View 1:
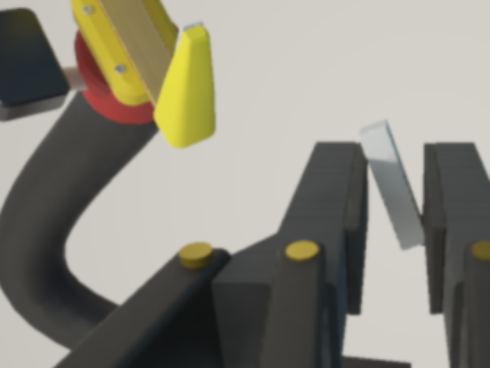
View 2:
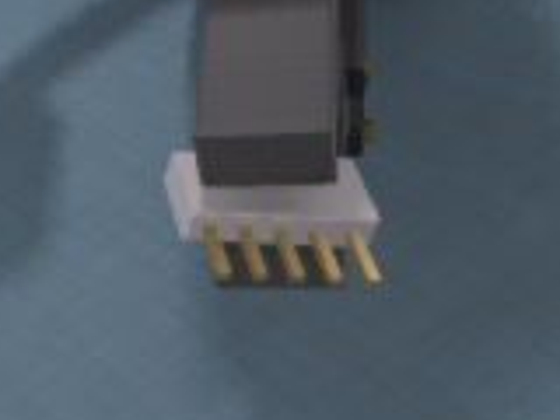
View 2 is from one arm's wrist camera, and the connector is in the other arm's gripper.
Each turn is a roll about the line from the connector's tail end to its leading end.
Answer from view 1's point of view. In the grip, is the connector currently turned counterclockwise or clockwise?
Counterclockwise
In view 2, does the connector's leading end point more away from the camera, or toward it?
Toward
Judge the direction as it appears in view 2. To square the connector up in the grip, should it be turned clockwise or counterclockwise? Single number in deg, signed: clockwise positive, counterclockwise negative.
-20
